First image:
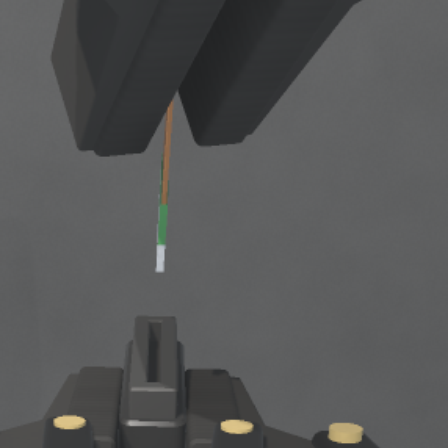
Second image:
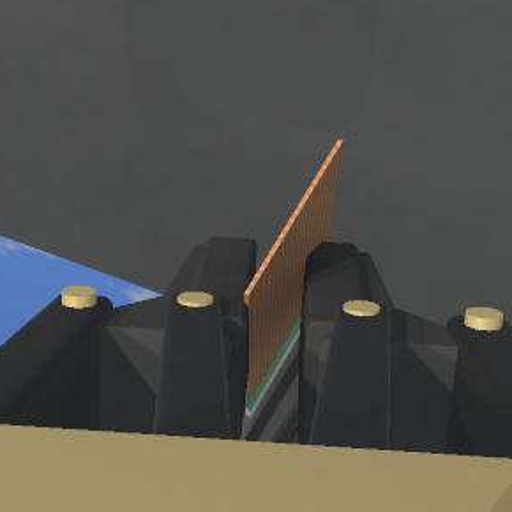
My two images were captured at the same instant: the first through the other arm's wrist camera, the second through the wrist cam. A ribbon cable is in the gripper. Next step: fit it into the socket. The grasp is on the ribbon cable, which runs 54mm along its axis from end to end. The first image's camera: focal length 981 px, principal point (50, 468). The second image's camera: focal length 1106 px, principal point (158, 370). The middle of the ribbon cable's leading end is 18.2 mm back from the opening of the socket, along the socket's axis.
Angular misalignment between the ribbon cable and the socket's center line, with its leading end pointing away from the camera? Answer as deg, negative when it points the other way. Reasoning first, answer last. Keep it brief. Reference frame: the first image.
If it were straight, the ribbon cable would be seen about 74° from end-on
It's seen about 70° from end-on
Its tail end leans 74 - 70 = 4° towards the camera, so its leading end points away from the camera
=> 4
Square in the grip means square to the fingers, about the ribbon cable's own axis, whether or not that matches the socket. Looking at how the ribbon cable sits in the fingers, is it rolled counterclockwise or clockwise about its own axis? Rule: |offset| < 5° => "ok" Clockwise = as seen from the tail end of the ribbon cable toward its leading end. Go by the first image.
Clockwise
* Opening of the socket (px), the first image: (154, 348)
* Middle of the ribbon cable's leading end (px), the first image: (160, 240)
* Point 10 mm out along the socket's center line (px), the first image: (156, 290)
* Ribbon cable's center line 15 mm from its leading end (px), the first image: (166, 142)
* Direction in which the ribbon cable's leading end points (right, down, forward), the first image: [0.00, 0.84, 0.55]
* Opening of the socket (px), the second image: (279, 393)
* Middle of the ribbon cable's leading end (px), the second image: (283, 355)
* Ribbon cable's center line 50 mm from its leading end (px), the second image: (293, 230)
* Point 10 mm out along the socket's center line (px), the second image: (280, 373)
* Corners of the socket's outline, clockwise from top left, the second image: (307, 336), (316, 341), (249, 452), (240, 448)
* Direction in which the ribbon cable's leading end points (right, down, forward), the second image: [0.08, 0.33, 0.94]
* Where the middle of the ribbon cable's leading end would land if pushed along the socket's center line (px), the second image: (280, 394)
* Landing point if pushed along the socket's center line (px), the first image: (157, 349)
